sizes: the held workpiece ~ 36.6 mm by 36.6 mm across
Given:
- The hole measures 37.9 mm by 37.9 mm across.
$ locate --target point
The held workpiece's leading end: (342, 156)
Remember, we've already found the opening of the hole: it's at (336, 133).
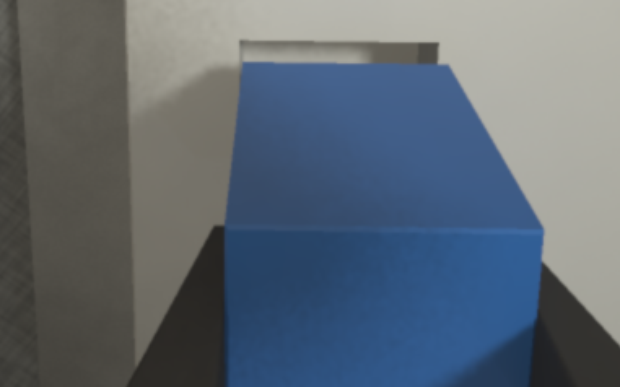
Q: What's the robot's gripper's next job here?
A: It's lined up and straight, so slide it straight in.
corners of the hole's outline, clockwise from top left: (239, 40), (439, 42), (429, 223), (238, 220)
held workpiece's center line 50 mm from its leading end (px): (377, 363)
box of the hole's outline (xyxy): [238, 40, 439, 223]
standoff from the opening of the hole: 0.88 cm
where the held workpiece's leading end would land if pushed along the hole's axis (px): (338, 133)
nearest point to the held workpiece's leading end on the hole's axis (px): (339, 156)
